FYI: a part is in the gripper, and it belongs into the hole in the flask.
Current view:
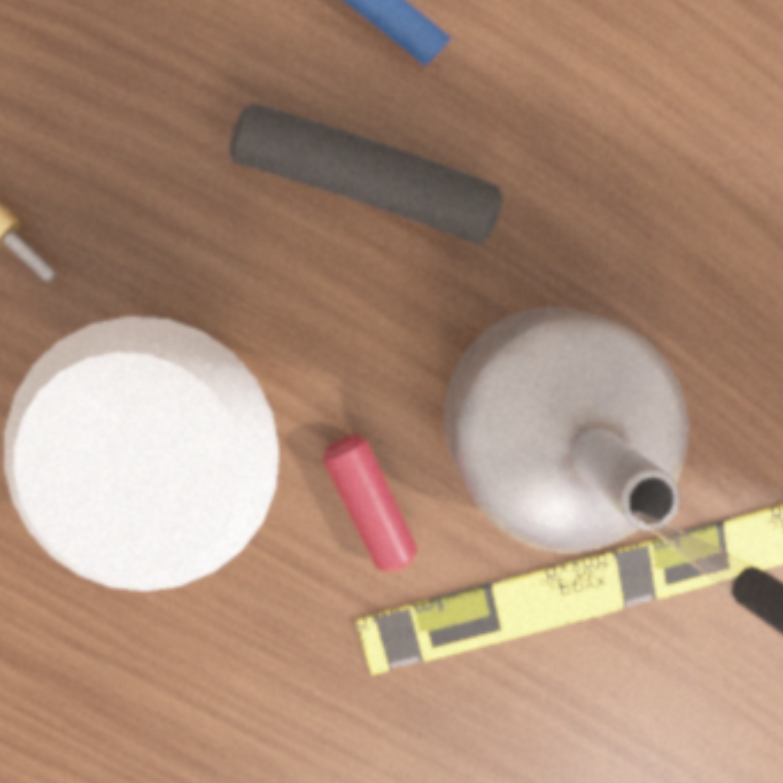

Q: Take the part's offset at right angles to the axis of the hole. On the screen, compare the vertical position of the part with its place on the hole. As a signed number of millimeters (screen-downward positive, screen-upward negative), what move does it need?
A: -2.4 mm
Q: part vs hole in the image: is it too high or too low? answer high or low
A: low
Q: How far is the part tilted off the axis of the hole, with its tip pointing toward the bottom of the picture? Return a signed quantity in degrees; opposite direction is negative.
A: 1
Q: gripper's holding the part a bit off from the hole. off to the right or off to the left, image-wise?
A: to the left
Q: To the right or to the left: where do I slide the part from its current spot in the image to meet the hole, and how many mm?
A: To the right, 3.3 mm
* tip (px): (636, 514)
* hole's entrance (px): (651, 500)
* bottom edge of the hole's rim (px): (648, 524)
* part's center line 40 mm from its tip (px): (752, 587)
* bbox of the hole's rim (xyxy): [628, 476, 673, 524]
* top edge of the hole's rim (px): (654, 477)
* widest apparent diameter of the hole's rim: 49 px
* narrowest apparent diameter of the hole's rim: 44 px
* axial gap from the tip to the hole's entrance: 1.3 mm
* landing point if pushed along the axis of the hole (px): (634, 512)
